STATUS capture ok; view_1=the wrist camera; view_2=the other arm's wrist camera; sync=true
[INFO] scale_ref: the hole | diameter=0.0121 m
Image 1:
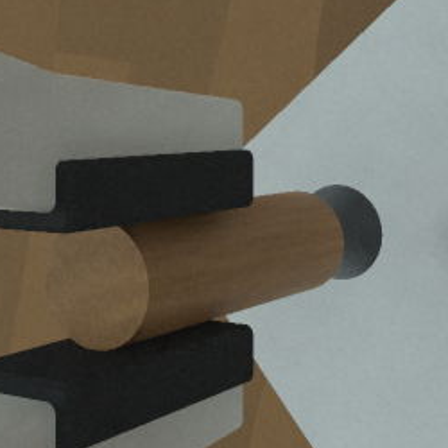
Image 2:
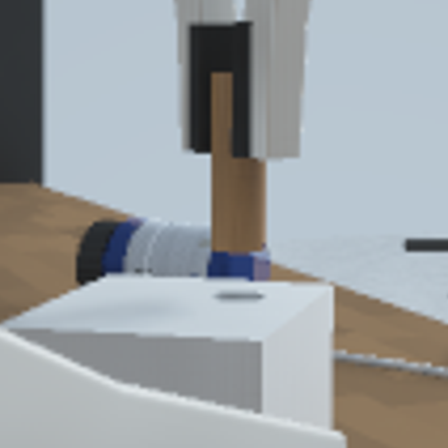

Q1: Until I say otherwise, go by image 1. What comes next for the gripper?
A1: It's lined up and straight, so guide it straight in.
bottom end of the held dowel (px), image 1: (299, 240)
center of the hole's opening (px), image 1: (338, 232)
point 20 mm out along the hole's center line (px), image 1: (258, 249)
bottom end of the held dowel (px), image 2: (238, 249)
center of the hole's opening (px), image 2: (238, 296)
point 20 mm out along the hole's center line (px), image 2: (238, 205)
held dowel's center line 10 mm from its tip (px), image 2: (238, 203)
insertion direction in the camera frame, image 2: [-0.02, 0.95, 0.33]
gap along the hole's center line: 11 mm
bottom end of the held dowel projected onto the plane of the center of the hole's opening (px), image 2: (238, 296)
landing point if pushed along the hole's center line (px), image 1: (338, 232)
